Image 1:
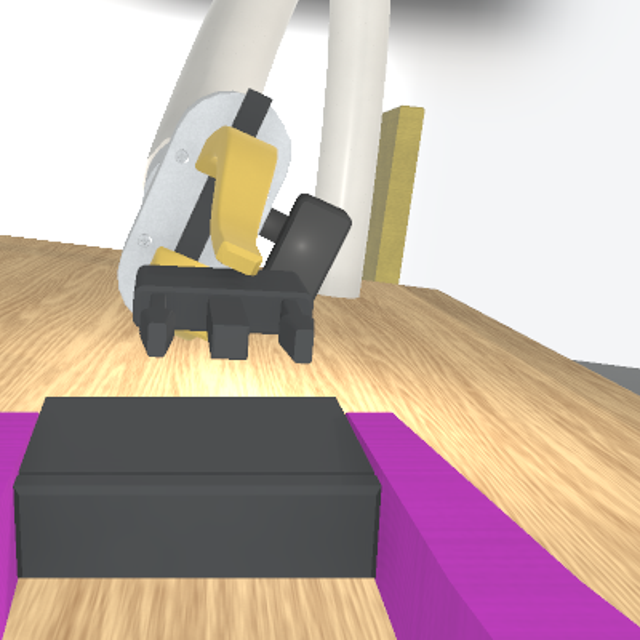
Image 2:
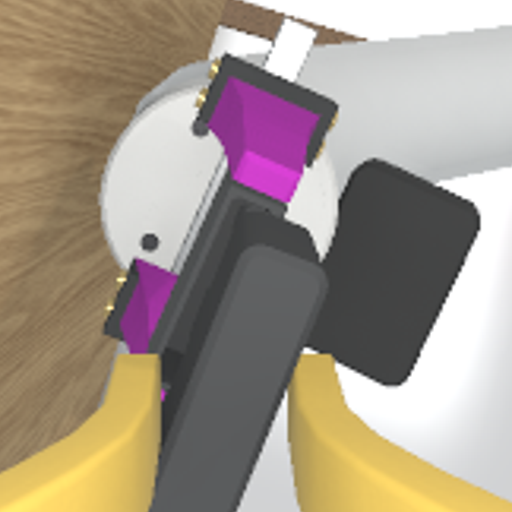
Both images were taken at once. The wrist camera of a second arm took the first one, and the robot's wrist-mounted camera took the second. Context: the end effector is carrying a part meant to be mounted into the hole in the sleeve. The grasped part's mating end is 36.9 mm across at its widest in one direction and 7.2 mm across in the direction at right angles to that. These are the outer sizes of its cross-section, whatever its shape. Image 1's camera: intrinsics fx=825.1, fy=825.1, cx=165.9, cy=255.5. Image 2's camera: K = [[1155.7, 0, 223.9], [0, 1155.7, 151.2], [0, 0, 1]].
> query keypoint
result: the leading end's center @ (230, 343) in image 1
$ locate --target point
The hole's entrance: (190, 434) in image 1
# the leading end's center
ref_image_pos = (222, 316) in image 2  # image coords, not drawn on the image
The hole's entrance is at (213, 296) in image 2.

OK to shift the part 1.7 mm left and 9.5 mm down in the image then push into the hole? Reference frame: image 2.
No. Twist the part 3° clockwise, as seen from its back end. Then make that move, and push it straight in.
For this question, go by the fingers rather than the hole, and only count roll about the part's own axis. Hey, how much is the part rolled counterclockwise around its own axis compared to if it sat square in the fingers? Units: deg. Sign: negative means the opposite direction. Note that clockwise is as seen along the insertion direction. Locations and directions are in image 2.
-21
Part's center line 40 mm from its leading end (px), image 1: (218, 290)
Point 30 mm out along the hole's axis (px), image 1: (185, 361)
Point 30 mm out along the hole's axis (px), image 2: (211, 344)
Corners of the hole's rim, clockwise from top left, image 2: (234, 194), (276, 213), (193, 395), (151, 377)
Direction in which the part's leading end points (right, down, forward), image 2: [0.00, -0.14, 0.99]
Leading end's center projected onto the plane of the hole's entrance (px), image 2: (222, 246)
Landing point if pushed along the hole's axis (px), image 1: (254, 448)
